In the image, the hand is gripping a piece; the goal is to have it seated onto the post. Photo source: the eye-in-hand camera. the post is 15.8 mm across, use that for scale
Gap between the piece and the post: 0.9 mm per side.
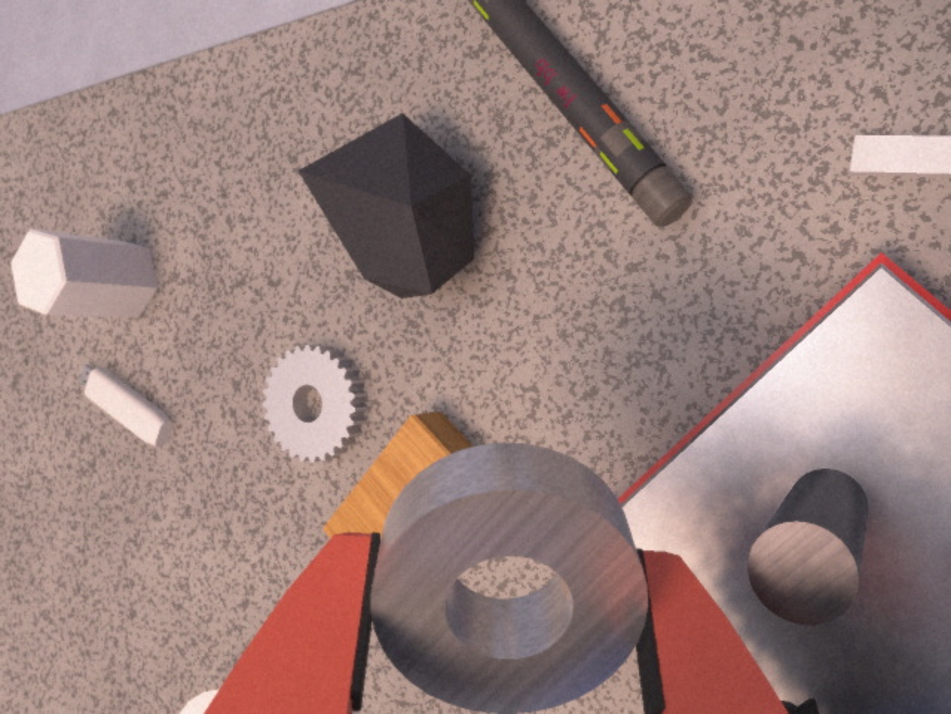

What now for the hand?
Tilt the piece's rear end 26.1° left and 21.1° up in the image, pivoting on its leading end. Shift the piece 40.0 mm right and 3.2 mm down in the image. Then guide it straight on.
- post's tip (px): (801, 573)
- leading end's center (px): (505, 552)
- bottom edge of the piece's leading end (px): (503, 650)
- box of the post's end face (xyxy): [747, 521, 858, 625]
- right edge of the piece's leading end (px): (629, 532)
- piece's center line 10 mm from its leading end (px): (508, 595)
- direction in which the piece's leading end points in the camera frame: [0.00, -0.38, 0.93]
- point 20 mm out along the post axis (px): (785, 613)
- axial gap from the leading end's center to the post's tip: 21.1 mm
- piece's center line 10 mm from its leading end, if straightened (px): (474, 568)
